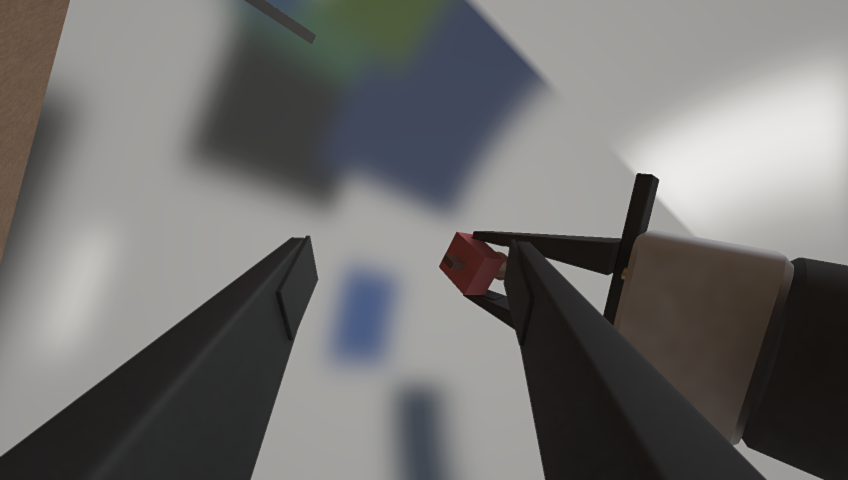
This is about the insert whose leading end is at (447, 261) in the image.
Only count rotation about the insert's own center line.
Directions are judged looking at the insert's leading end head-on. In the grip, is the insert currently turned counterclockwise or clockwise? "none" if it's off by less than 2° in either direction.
clockwise

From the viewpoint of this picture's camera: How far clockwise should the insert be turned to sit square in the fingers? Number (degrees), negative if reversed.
-20

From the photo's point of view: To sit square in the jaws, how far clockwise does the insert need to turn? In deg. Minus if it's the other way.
-20
